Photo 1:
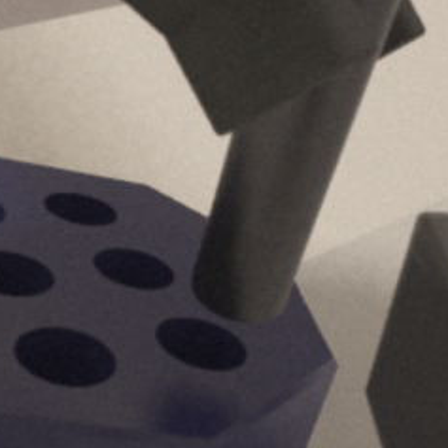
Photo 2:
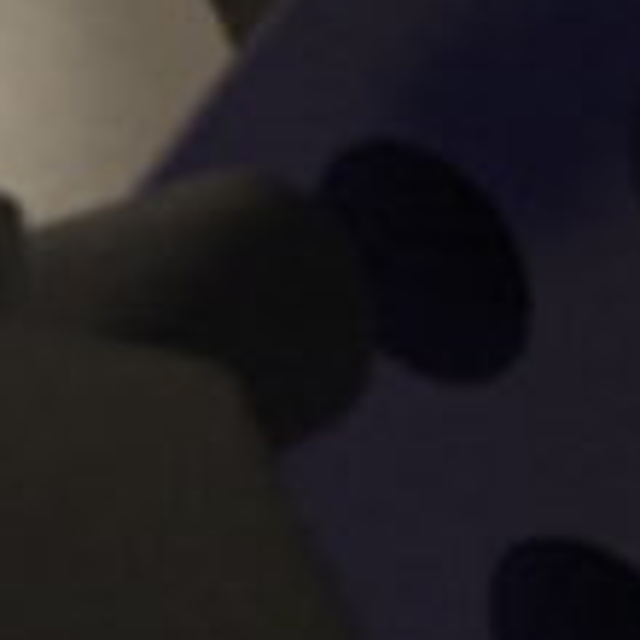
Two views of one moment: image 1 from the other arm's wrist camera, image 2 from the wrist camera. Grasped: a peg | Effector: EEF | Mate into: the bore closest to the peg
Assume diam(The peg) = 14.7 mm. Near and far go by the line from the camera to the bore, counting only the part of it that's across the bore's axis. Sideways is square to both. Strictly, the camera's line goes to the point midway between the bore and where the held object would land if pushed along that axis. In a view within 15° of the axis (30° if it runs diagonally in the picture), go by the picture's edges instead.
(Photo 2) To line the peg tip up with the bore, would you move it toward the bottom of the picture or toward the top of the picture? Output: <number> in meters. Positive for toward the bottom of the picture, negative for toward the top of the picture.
0.0030

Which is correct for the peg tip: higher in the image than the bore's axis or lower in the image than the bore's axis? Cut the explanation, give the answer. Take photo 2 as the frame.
Higher

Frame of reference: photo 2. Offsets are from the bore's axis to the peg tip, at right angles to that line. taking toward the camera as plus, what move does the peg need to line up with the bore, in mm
+0.7 mm

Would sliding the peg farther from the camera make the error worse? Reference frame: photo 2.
Yes

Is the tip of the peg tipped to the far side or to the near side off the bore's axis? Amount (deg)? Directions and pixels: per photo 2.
Far side, 11°

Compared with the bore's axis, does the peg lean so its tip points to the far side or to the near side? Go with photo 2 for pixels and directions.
Far side

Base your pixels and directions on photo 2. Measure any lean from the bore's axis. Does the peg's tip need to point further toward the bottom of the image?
No

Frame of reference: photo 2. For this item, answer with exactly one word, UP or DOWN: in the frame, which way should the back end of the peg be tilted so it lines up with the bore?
DOWN

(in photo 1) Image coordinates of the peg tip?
(238, 289)

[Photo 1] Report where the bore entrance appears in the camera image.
(201, 343)

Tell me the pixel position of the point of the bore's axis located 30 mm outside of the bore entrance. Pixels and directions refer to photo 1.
(255, 169)

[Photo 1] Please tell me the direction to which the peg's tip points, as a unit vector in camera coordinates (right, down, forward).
[-0.18, 0.77, 0.61]

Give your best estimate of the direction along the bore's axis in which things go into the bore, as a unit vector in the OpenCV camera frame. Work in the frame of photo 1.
[-0.24, 0.88, 0.41]

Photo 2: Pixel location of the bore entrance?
(416, 261)

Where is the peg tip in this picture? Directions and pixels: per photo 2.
(259, 303)

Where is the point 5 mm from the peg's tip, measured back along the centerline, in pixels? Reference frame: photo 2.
(205, 324)

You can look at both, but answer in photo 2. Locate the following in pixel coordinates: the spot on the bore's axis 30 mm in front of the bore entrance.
(67, 516)

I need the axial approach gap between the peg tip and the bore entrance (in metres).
0.0114 m

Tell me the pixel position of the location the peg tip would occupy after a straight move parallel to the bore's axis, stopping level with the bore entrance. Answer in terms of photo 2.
(377, 222)

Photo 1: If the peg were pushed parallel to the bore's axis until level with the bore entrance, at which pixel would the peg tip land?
(218, 352)

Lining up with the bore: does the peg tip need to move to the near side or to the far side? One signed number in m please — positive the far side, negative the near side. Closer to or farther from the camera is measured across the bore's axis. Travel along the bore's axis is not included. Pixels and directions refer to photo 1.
0.0010

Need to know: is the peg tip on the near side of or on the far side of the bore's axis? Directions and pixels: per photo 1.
Near side
